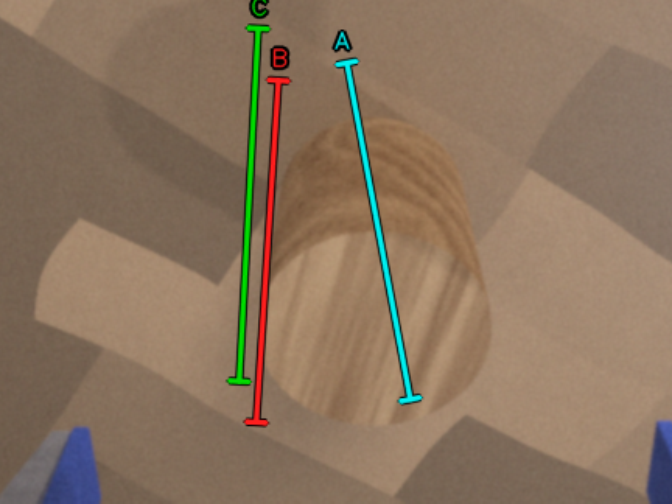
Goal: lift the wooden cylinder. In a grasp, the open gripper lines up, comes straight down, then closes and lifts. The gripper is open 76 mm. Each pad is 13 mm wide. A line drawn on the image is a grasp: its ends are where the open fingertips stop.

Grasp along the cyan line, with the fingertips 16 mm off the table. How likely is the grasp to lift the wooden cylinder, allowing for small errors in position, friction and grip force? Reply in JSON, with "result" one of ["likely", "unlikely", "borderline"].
{"result": "likely"}
